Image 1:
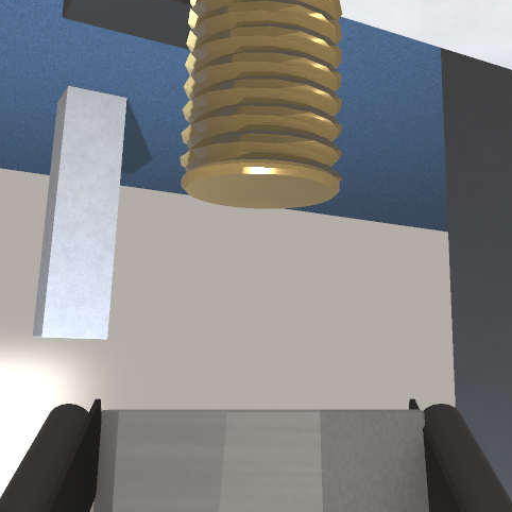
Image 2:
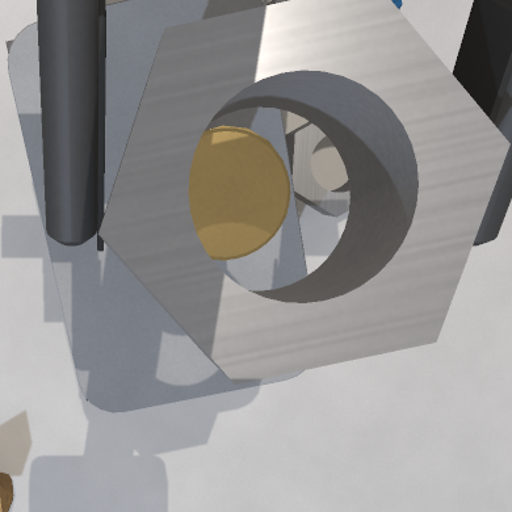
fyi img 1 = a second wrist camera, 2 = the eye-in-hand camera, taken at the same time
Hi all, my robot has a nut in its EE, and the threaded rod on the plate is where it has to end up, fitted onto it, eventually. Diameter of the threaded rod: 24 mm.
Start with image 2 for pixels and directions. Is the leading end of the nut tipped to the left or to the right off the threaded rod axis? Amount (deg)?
1.7° left
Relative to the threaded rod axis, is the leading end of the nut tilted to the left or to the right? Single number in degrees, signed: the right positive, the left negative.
-1.7
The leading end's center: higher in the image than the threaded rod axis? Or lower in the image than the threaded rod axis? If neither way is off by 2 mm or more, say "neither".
neither
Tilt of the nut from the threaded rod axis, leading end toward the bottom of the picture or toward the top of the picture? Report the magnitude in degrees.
5.3° down
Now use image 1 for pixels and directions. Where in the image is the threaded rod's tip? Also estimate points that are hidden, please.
[260, 193]
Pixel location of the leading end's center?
[254, 409]
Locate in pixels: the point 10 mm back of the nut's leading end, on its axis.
[253, 491]
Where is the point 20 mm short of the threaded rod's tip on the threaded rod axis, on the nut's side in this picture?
[256, 333]
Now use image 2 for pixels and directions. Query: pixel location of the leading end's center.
[259, 200]
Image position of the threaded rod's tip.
[225, 195]
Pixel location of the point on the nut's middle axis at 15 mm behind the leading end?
[289, 192]
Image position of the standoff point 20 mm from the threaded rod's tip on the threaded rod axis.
[245, 198]
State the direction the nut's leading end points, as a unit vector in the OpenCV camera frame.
[0.00, -0.10, 1.00]
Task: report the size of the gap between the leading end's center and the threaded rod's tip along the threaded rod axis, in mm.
30.1
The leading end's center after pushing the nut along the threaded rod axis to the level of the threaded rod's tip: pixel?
[225, 194]
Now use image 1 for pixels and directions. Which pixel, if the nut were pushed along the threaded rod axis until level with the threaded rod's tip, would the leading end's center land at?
[260, 192]
